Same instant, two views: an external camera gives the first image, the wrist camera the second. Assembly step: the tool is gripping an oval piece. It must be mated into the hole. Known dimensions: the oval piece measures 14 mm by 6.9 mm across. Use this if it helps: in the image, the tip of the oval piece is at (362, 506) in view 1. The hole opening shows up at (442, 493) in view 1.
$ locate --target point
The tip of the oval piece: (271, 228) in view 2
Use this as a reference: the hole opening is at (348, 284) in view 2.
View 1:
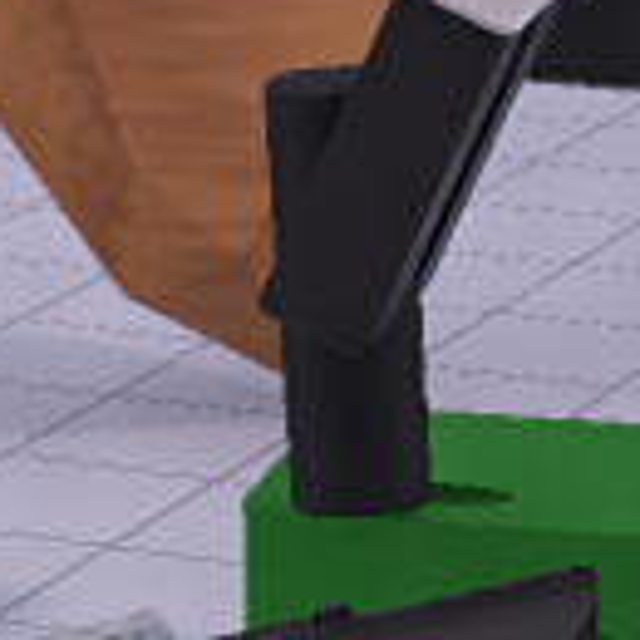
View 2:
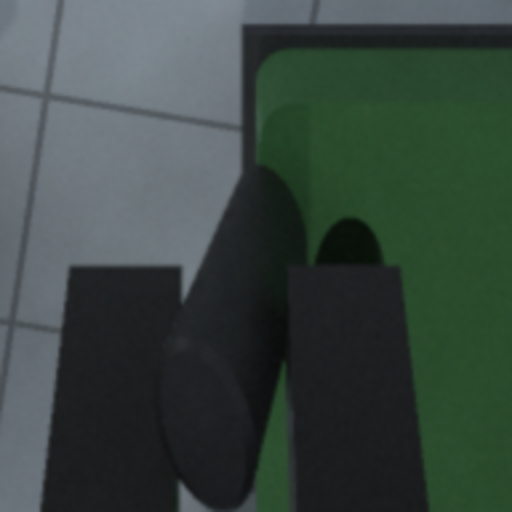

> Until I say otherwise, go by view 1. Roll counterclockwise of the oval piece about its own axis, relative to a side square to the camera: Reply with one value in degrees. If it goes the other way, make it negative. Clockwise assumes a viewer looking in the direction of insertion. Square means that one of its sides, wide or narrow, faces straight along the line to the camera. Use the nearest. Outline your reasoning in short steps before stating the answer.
Across its tip, its midline runs from (300, 509) to (423, 503)
Square to the camera, that would run from (300, 509) to (423, 502)
So it's rolled about 1° clockwise
Answer: -1
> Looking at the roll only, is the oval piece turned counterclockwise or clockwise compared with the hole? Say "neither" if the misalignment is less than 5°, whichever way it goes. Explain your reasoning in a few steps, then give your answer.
Across its tip, its midline runs from (300, 509) to (423, 503)
Matched to the hole, that would run from (302, 503) to (422, 509)
So it's rolled about 14° counterclockwise
Answer: Counterclockwise
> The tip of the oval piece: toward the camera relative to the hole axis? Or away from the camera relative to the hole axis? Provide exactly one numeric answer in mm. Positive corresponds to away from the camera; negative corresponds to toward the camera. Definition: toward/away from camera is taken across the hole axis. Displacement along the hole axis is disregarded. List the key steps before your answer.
View 1: tip at (362, 506), hole at (442, 493)
View 2: tip at (271, 228), hole at (348, 284)
Let g be the gap along the axis, d the offset away from view 1's camera, and s the offset to the right in view 1
s ≈ -8.0 mm
In view 1 it looks -1.2 mm out along the axis: 0.96 g + 0.29 d = -1.2
In view 2 it looks -6.5 mm across the axis (right is positive): 1.0 d + 0.04 s = -6.5
Solving: g = 0.6 mm, d = -6.2 mm
Answer: -6.2
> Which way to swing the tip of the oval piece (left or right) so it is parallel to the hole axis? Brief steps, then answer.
Tip at (362, 506)
30 mm back along its center line: (344, 221)
If it were straight, that would be at (360, 209)
The difference has a component of 15.5 px left
At about 10.37 px/mm, that's 15.5 / 10.37 = 1.5 mm
Its tail end leans asin(1.5 / 30) = 3° that way, so its tip points right
Answer: Left
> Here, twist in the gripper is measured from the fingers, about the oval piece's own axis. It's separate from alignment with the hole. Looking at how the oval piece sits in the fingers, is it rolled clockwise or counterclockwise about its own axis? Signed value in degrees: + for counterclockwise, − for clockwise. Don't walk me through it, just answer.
14
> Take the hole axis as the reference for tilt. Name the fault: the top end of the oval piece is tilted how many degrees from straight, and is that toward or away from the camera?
7 degrees toward the camera
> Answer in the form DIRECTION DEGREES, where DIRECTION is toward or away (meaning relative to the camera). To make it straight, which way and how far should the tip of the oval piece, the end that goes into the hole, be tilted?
toward 7
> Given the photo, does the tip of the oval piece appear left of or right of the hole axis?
Left
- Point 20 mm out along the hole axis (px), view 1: (442, 299)
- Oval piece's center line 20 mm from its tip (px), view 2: (246, 302)
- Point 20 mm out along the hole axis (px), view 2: (365, 370)
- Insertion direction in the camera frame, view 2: [0.00, -0.24, 0.97]
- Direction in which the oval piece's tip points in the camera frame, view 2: [0.13, -0.22, 0.97]
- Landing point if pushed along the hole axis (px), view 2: (271, 226)
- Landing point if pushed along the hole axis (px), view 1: (362, 512)
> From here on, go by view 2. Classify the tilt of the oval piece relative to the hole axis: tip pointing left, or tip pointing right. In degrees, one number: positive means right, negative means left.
7
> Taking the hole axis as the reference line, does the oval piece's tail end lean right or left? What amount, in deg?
7° left
